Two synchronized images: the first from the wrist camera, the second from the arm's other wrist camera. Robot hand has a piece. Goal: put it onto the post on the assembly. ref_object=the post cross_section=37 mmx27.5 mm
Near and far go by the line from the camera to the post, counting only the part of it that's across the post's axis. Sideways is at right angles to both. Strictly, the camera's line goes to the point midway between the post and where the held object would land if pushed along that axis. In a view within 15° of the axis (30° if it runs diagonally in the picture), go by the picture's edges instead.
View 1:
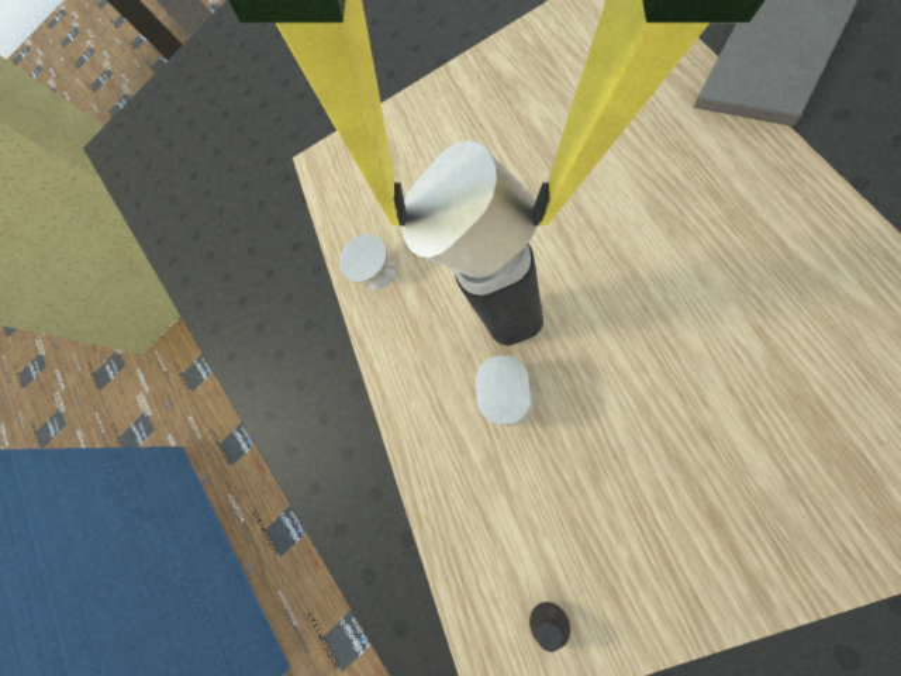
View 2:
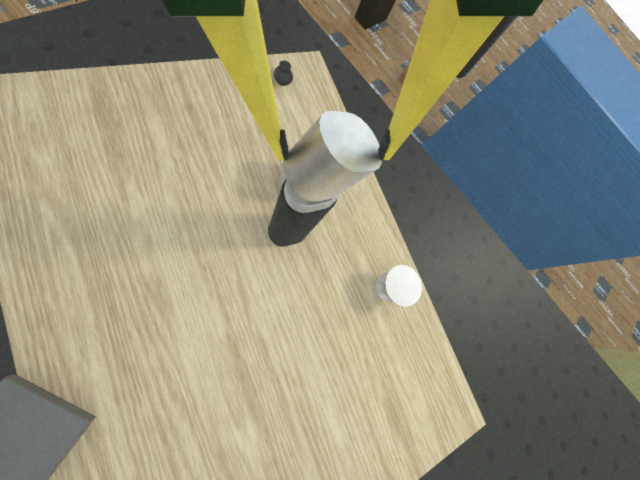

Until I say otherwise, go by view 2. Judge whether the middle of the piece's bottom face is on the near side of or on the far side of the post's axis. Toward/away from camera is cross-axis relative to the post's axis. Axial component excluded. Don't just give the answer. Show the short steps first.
View 2: lower end at [314, 174], post at [314, 186]
View 1: lower end at [492, 231], post at [489, 255]
Let g be the gap along the axis, d the offset away from view 2's camera, and s the offset to the right in view 2
s ≈ -3.4 mm
In view 2 it looks 5.9 mm out along the axis: 0.49 g + 0.87 d + 0.02 s = 5.9
In view 1 it looks 8.9 mm out along the axis: 0.49 g - 0.63 d + 0.6 s = 8.9
Solving: g = 18.1 mm, d = -3.3 mm
Answer: Near side

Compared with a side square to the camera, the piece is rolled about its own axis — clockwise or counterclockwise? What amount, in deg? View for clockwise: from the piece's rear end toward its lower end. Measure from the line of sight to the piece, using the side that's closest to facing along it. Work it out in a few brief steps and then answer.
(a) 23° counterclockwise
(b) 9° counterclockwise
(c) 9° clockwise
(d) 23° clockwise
Across its lower end, its midline runs from [303, 149] to [325, 200]
Square to the camera, that would run from [296, 151] to [332, 196]
So it's rolled about 23° clockwise
Answer: d

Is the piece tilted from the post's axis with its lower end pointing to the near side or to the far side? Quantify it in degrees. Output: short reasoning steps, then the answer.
Lower end at [314, 174]
30 mm back along its center line: [348, 145]
If it were straight, that would be at [330, 145]
The difference has a component of 13.0 px to the far side
At about 1.64 px/mm, that's 13.0 / 1.64 = 7.9 mm
Its rear end leans asin(7.9 / 30) = 15° that way, so its lower end points to the near side
Answer: 15° to the near side

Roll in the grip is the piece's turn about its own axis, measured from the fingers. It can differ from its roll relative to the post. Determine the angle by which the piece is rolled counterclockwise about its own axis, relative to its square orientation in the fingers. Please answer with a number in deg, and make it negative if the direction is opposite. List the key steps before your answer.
Across its lower end, its midline runs from [303, 149] to [325, 200]
Square in the fingers, that would run from [314, 152] to [314, 198]
So it's rolled about 30° counterclockwise
Answer: 30

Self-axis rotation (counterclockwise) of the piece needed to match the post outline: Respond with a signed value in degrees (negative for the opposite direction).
-7

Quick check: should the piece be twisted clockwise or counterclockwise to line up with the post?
clockwise

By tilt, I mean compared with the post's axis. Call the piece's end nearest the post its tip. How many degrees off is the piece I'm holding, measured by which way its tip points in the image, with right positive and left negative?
-15°

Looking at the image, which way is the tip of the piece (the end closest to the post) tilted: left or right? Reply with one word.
left

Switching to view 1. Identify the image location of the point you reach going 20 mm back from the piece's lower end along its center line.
[465, 214]

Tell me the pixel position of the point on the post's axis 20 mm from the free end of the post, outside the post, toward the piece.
[480, 233]

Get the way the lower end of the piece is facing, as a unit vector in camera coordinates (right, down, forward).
[0.60, 0.10, 0.80]

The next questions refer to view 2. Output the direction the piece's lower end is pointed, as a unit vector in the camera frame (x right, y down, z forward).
[-0.60, 0.31, 0.74]

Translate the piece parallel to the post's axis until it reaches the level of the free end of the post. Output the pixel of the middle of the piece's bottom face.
[307, 187]

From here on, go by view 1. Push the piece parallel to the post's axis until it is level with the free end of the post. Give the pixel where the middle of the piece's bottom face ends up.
[498, 251]

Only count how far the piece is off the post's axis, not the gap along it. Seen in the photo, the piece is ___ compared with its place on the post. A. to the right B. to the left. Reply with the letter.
A

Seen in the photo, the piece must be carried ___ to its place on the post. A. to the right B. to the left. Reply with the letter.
B
